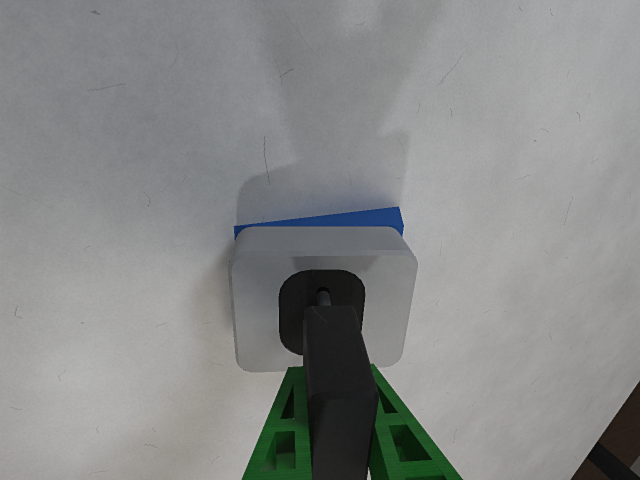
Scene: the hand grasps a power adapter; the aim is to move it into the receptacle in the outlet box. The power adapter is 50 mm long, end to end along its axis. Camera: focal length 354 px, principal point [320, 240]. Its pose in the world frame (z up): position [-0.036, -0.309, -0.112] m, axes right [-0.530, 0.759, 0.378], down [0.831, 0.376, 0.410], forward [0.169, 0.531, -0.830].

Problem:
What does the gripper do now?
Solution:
It's lined up and straight, so guide it straight in.
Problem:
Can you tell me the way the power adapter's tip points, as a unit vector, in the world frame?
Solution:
[-0.16, 0.25, -0.95]
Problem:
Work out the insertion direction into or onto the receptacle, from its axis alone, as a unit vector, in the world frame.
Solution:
[-0.16, 0.25, -0.95]
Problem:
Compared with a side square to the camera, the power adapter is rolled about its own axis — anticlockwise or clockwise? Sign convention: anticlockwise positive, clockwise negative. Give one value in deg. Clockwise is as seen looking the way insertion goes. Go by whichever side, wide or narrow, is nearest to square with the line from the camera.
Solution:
-8
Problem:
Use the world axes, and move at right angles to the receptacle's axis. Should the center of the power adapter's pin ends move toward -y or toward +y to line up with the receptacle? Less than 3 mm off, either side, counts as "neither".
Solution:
neither
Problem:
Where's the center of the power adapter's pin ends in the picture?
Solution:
[321, 317]
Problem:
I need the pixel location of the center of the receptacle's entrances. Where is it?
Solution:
[321, 315]
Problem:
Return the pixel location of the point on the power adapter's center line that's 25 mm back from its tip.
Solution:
[329, 370]
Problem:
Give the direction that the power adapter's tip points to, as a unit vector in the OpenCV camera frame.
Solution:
[-0.08, -0.43, 0.90]
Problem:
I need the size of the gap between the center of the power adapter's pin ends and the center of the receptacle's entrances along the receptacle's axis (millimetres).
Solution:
1.1
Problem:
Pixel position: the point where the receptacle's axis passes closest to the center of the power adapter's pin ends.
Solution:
[321, 317]
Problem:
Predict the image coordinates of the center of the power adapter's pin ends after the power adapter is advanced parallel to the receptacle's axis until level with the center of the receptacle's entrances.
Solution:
[321, 315]
